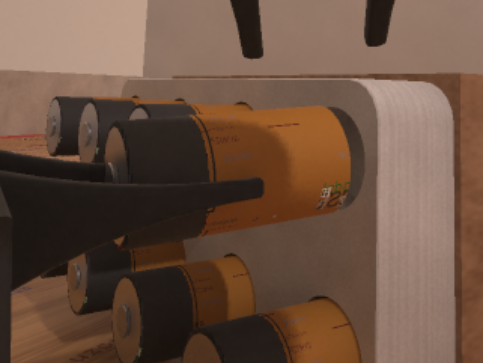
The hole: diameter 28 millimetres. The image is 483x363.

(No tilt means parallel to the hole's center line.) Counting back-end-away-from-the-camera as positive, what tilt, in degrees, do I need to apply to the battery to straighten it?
-7.2 degrees

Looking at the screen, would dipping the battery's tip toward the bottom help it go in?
Yes

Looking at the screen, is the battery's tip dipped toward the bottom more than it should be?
No

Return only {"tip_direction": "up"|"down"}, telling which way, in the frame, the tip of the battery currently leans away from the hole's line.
{"tip_direction": "up"}

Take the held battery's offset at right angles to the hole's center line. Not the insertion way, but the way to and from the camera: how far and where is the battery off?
13.4 mm too close to the camera

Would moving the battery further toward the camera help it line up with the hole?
No
